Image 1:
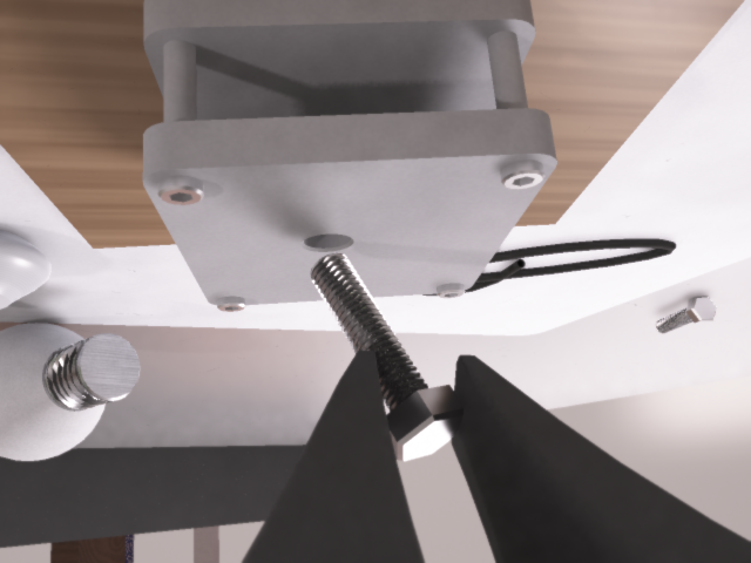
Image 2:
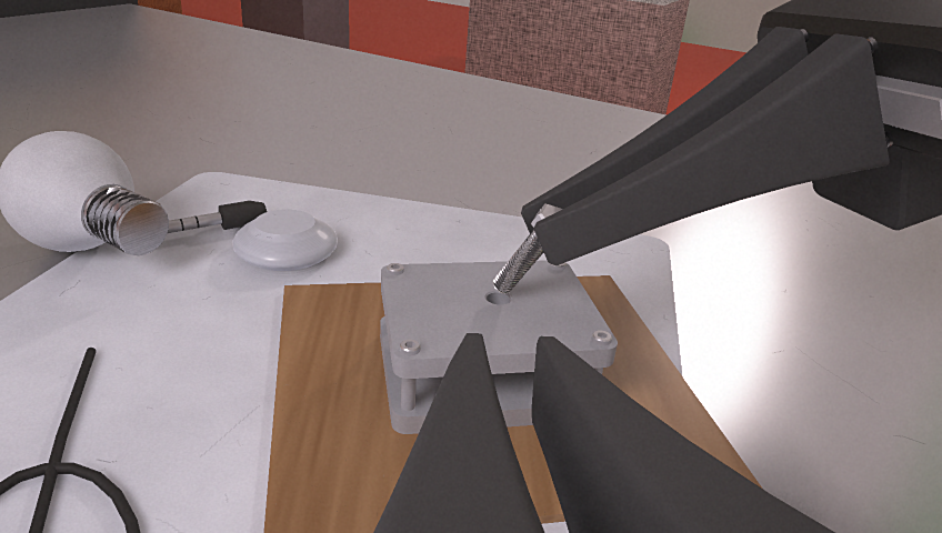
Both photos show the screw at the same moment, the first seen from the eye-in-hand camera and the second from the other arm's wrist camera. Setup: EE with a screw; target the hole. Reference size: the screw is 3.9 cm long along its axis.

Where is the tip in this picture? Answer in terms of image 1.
(328, 266)
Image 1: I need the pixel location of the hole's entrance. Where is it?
(327, 243)
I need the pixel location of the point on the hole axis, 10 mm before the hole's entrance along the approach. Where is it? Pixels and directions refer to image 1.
(330, 293)
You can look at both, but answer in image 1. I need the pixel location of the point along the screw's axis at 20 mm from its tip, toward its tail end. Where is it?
(377, 346)
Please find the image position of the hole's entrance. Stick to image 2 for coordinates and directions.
(498, 297)
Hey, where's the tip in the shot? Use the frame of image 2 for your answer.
(501, 285)
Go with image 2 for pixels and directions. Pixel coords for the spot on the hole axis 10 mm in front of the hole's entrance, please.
(500, 274)
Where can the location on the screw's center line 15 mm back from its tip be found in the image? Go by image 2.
(521, 261)
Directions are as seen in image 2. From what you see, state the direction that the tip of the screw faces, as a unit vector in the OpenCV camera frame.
[-0.45, 0.59, 0.67]
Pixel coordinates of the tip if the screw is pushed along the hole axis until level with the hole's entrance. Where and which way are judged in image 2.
(500, 297)
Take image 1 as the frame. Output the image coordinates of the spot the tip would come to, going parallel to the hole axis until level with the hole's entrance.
(326, 242)
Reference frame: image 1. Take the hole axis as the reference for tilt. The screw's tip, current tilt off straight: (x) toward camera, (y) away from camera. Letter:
y
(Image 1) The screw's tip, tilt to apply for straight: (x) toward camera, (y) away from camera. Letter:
x
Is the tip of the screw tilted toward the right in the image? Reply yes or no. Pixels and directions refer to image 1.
no
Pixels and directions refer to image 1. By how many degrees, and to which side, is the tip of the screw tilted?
22° to the left
